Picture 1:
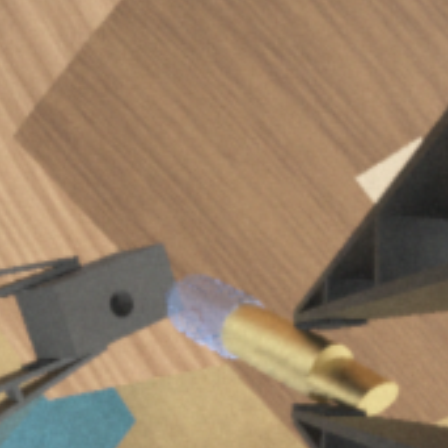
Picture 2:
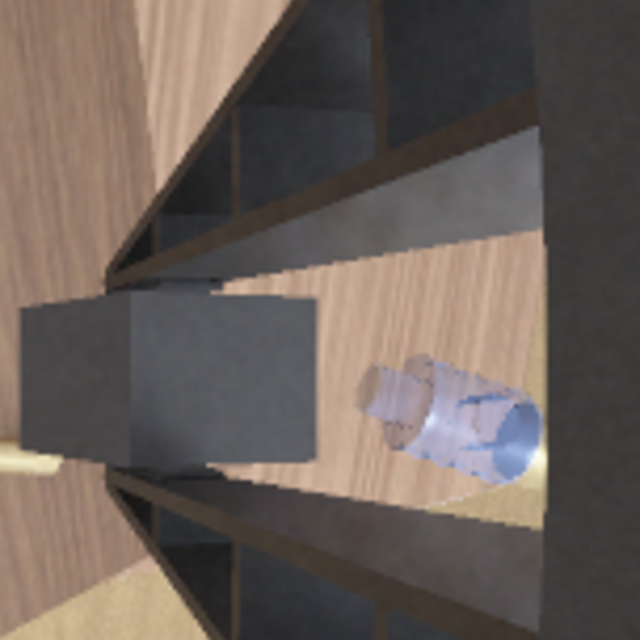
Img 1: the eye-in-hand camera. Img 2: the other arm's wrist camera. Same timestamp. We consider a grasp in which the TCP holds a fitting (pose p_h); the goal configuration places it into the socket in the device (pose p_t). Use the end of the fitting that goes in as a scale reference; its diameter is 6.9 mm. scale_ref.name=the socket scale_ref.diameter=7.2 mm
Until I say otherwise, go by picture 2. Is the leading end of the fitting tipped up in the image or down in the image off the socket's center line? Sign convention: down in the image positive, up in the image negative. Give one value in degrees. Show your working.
Leading end at (368, 387)
20 mm back along its center line: (486, 429)
If it were straight, that would be at (478, 387)
The difference has a component of 42.1 px down in the image
At about 7.05 px/mm, that's 42.1 / 7.05 = 6.0 mm
Its tail end leans asin(6.0 / 20) = 17° that way, so its leading end points up in the image
=> -17

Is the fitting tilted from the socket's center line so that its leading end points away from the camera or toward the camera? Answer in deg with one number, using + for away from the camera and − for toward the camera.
9

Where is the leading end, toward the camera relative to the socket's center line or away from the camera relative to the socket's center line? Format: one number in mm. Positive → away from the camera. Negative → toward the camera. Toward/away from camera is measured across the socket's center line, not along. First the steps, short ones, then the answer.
Picture 2: leading end at (368, 387), socket at (246, 389)
Picture 1: leading end at (178, 295), socket at (121, 303)
Let g be the gap along the axis, d the offset away from picture 2's camera, and s the offset downward in picture 2
s ≈ -0.1 mm
In picture 2 it looks 16.7 mm out along the axis: 0.86 g - 0.51 d = 16.7
In picture 1 it looks 13.3 mm out along the axis: 0.53 g + 0.82 d + 0.21 s = 13.3
Solving: g = 21.0 mm, d = 2.7 mm
=> 2.7
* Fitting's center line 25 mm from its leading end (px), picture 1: (242, 328)
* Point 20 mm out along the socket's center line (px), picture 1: (167, 299)
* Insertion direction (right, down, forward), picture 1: [-0.63, 0.00, 0.78]
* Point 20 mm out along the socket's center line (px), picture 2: (374, 388)
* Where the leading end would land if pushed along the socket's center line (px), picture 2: (235, 388)
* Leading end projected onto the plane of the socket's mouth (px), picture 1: (129, 300)
